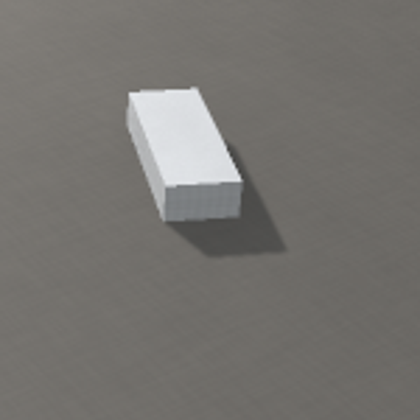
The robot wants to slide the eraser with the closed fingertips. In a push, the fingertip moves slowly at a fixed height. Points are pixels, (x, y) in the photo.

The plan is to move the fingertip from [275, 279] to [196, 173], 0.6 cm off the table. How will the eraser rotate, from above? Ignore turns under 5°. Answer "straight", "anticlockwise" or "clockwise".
straight
